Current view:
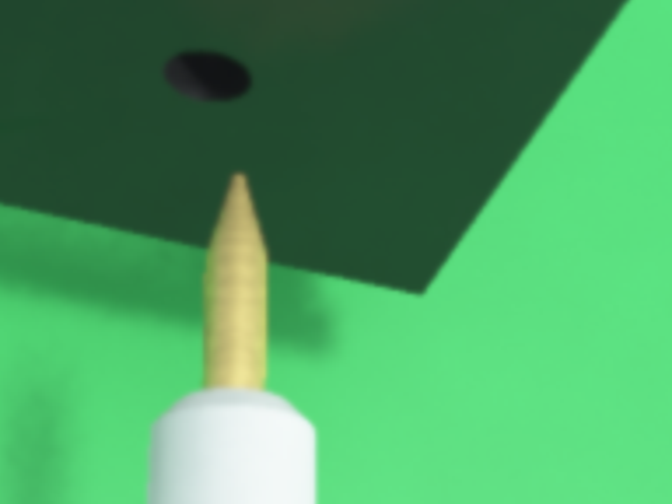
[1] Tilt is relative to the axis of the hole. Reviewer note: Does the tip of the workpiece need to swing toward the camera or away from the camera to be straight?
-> The tip needs to swing 6° away from the camera.
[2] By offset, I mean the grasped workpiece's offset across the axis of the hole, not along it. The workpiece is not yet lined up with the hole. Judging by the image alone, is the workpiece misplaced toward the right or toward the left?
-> Toward the right
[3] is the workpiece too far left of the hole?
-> no
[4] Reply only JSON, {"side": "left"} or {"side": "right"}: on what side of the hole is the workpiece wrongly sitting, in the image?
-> {"side": "right"}
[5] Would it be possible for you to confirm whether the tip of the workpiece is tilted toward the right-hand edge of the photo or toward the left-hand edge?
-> It is tilted toward the left-hand edge.
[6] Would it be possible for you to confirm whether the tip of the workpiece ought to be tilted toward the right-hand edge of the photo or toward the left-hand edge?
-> It ought to be tilted toward the right-hand edge.
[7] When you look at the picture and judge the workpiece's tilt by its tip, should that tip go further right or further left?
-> The tip should go further right.
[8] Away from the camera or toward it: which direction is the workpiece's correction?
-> Toward the camera.
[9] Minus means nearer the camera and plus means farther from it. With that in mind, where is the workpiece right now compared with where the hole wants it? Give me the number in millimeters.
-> +2 mm
